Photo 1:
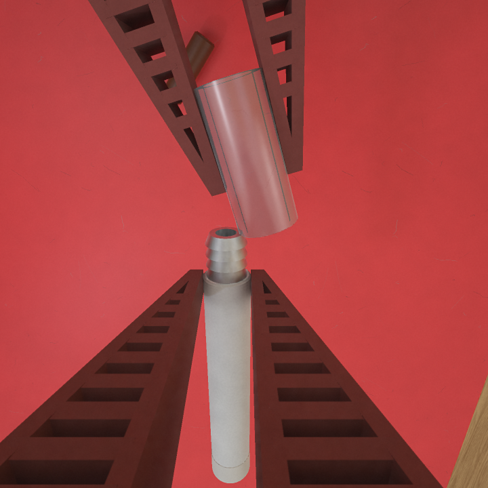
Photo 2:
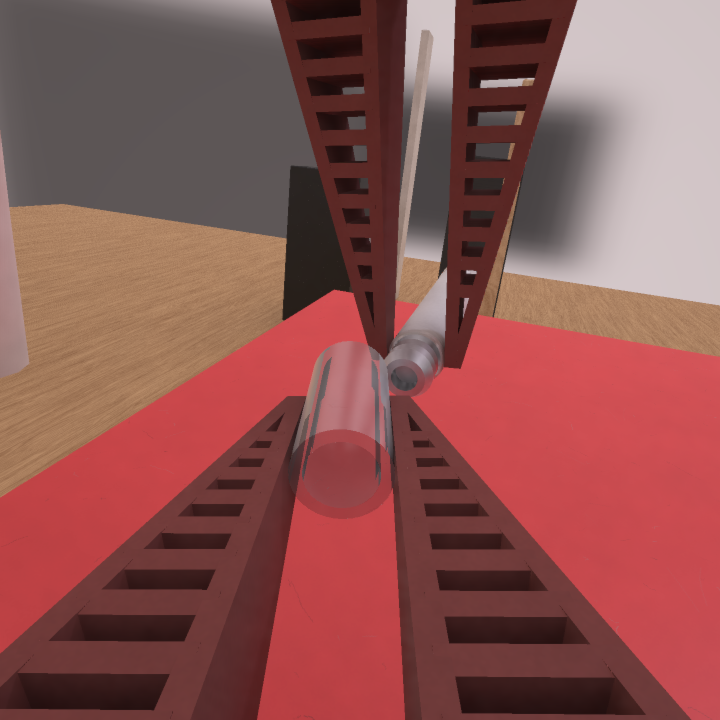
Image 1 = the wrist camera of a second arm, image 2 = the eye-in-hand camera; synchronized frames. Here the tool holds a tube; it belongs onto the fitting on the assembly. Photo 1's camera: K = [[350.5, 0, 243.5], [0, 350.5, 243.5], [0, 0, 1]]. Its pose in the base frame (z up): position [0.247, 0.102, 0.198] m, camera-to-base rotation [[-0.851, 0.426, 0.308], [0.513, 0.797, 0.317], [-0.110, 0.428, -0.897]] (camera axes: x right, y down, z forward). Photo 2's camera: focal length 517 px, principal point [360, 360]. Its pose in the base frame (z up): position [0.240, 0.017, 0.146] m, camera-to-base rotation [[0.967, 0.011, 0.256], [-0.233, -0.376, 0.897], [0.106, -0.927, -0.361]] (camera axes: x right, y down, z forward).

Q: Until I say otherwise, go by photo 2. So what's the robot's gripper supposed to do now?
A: Swing the tube's rear end 16.3° left, pivoting on its leading end. Move the tube 14 mm right. Then slide it straight on.
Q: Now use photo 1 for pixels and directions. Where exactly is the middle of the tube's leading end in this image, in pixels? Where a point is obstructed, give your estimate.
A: [268, 224]
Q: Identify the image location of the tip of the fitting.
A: [226, 232]
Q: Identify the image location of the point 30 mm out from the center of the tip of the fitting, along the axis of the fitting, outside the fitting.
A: [224, 136]
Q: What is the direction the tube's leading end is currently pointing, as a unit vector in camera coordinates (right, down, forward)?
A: [0.28, 0.89, 0.36]
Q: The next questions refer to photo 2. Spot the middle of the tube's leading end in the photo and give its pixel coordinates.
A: [350, 375]
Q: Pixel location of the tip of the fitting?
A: [404, 378]
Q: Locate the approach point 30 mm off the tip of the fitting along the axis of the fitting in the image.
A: [371, 435]
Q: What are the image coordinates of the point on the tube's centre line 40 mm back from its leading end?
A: [342, 462]
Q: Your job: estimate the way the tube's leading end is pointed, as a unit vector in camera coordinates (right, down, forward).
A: [0.02, -0.39, 0.92]
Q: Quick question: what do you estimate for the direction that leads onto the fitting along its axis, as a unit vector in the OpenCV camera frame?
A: [0.30, -0.36, 0.88]
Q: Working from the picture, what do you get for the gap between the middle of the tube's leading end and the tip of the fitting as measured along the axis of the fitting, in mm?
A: 3 mm
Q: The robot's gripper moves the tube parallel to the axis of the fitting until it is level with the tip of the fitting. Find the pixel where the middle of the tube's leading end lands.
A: [353, 371]
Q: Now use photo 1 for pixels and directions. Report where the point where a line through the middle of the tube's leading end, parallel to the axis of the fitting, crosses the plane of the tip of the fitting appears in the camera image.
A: [268, 233]
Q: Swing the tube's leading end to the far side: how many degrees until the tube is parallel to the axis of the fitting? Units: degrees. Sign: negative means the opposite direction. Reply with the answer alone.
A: 0.5
